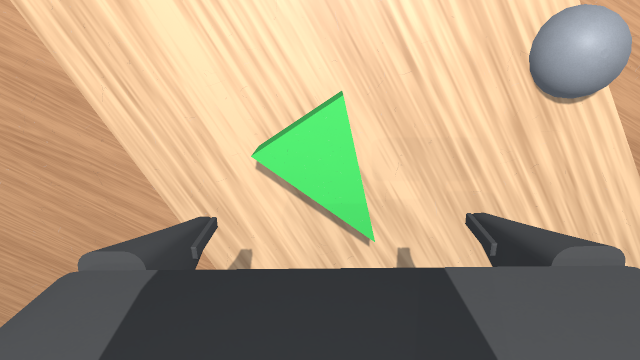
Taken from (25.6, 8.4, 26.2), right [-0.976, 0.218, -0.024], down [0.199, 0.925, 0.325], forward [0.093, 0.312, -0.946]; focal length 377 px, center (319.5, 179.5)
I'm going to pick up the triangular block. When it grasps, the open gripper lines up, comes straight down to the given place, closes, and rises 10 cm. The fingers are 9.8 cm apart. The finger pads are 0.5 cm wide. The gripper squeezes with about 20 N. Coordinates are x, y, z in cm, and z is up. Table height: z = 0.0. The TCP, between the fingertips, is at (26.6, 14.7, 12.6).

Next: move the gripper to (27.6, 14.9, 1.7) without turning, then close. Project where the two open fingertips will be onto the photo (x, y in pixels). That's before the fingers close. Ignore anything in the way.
(249, 157) and (395, 155)

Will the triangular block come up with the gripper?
Yes.

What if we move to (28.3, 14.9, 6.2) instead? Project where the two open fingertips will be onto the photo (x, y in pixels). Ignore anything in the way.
(220, 181) and (394, 178)

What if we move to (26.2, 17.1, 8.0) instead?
(261, 223) and (446, 221)

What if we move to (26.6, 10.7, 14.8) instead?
(158, 137) and (477, 130)

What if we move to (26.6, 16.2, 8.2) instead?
(250, 210) and (438, 207)
